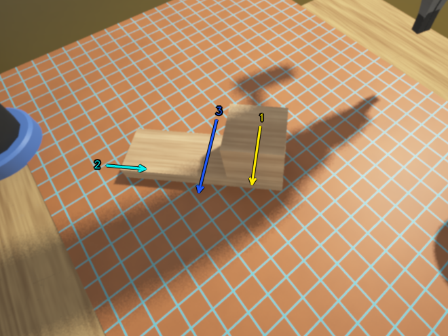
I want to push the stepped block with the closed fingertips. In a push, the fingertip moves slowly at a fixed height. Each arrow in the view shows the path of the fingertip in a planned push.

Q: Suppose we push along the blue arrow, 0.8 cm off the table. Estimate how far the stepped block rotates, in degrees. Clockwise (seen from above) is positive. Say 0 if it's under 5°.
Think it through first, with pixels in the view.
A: The push goes from [216, 120] to [198, 191].
In the view, it goes mostly down.
The center of mass is at [231, 151]. Projected to the push's height, it's at [233, 160].
The push's line passes left of the center of mass.
Pushing down, left of the center of mass, turns it counterclockwise.
Answer: -52
